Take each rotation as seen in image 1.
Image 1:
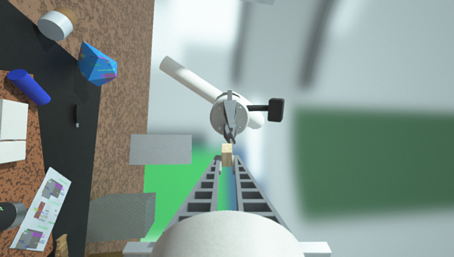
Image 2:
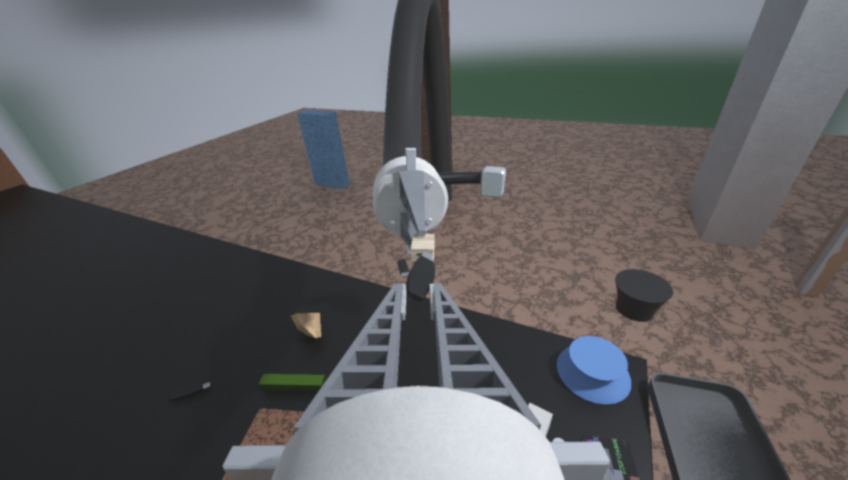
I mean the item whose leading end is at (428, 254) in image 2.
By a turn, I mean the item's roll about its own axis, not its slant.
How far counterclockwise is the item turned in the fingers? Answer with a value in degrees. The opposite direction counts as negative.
26.1
